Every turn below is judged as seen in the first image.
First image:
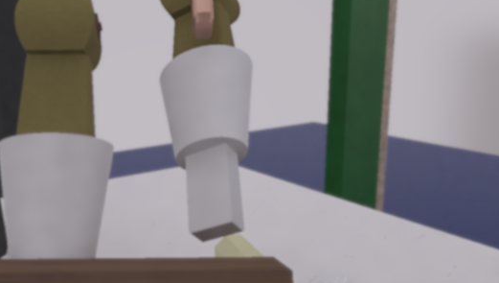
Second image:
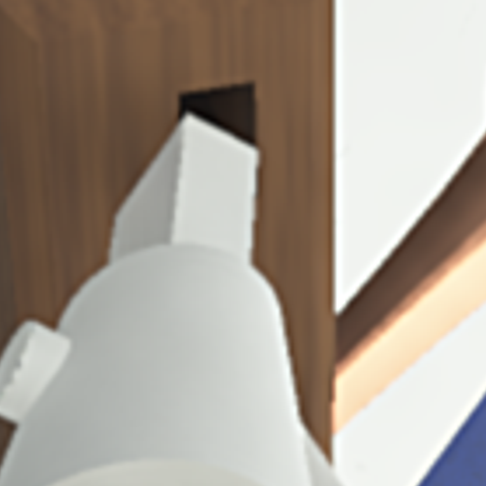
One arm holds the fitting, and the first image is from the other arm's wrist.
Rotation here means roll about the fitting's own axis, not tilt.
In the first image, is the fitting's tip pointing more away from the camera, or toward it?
toward

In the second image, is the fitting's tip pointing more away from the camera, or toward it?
away

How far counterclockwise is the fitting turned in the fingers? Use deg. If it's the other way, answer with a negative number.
32
